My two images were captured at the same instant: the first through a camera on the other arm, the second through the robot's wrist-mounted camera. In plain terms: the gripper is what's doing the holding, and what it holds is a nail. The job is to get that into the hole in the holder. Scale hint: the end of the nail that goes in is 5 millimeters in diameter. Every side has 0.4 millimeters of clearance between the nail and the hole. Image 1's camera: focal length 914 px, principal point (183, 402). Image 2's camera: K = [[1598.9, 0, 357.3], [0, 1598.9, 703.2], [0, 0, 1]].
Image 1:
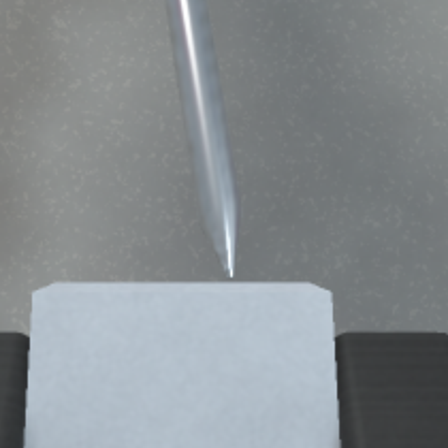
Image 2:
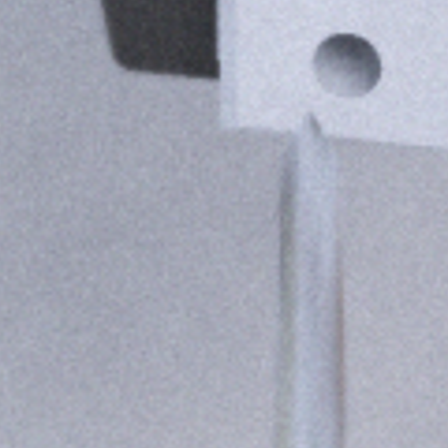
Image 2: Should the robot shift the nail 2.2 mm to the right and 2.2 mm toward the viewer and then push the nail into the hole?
Not yet. Swing the nail's rear end 7 degrees to the left, pivoting on its tip. Then make that move, and slide it straight in.
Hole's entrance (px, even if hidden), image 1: (207, 313)
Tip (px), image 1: (230, 278)
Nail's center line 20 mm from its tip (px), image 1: (204, 117)
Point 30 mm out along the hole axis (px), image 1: (205, 68)
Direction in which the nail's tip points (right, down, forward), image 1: [0.13, 0.95, -0.30]
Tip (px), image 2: (309, 115)
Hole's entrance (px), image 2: (346, 66)
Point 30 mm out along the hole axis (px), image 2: (299, 288)
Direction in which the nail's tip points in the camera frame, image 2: [-0.02, -0.79, 0.62]
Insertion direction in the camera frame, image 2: [0.11, -0.78, 0.61]
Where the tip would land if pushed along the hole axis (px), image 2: (316, 83)
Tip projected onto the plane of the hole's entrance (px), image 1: (231, 320)
